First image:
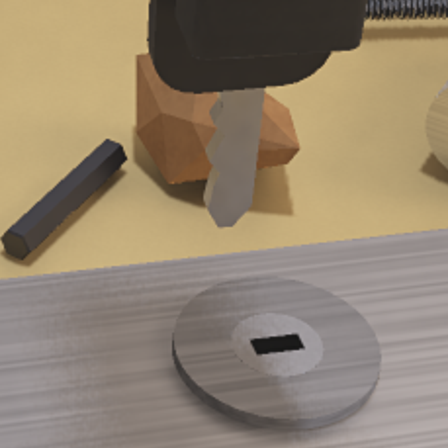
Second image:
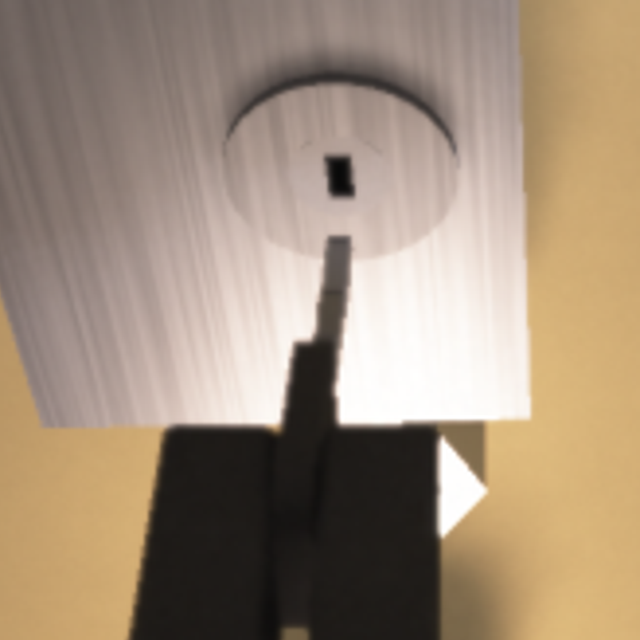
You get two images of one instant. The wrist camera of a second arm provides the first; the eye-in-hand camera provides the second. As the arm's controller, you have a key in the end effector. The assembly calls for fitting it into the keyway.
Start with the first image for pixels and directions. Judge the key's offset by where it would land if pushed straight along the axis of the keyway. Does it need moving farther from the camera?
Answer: Yes.
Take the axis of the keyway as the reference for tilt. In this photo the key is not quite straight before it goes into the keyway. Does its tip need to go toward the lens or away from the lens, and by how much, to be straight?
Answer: Toward the lens, 2°
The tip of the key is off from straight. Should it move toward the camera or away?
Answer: toward
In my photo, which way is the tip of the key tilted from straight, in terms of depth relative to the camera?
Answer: Away from the camera
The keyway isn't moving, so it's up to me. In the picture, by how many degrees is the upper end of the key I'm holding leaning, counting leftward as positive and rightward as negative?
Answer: 2°
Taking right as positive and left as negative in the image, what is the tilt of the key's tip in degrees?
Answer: 2°
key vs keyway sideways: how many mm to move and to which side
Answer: 9.2 mm, right
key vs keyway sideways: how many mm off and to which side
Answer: 9.2 mm, left
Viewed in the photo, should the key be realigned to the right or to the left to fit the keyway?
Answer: Right
